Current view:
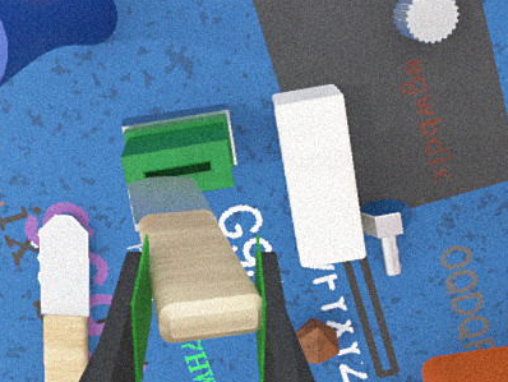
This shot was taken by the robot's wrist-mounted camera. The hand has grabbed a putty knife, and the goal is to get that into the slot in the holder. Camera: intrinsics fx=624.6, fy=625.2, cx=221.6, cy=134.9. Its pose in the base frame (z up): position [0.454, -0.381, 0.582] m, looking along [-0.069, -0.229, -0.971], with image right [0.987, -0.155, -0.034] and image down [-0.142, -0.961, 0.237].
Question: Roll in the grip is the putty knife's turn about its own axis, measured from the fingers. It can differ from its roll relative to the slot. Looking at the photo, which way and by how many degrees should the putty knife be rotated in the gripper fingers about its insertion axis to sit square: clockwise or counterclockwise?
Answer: clockwise, 2°

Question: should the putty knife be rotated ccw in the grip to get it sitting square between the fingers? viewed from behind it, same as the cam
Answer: no

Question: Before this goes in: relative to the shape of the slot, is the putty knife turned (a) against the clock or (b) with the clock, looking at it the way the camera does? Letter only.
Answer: b

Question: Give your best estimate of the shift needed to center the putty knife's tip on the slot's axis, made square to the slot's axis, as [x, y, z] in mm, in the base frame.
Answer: [7.0, 0.1, -0.6]

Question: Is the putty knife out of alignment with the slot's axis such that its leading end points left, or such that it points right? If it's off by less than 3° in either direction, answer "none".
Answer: left

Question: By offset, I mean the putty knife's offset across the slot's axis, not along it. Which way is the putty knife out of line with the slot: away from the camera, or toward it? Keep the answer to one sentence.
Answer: It is out of line away from the camera.

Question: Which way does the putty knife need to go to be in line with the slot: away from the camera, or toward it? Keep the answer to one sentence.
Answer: It needs to go toward the camera.

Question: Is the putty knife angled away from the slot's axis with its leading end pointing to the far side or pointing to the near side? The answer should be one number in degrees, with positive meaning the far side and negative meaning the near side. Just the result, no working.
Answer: 3

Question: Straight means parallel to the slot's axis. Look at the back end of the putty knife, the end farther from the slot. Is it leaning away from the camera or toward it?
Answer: Toward it

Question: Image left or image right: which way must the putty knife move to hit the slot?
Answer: Image right

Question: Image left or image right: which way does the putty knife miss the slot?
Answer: Image left

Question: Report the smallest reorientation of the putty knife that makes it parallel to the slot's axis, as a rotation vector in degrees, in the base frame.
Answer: [1, -9, 0]

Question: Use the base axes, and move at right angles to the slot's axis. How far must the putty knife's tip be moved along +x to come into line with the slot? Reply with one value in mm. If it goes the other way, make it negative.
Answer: 7

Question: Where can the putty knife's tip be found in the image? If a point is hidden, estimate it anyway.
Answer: [158, 178]

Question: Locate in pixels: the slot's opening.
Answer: [178, 172]

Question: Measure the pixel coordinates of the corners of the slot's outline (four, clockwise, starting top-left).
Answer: [144, 173], [210, 162], [211, 171], [146, 181]

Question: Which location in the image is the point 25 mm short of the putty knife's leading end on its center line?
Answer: [166, 198]

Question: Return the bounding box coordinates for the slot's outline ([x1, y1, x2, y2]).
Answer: [144, 162, 211, 181]

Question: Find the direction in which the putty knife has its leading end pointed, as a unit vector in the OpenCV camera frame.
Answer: [-0.20, -0.19, 0.96]

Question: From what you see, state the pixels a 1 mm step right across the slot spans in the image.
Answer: 2.8

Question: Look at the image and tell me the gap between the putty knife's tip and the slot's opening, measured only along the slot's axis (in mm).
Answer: 3

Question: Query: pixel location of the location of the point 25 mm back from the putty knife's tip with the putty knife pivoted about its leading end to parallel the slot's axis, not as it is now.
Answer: [154, 200]

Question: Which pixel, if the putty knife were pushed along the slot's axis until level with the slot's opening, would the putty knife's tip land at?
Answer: [159, 175]
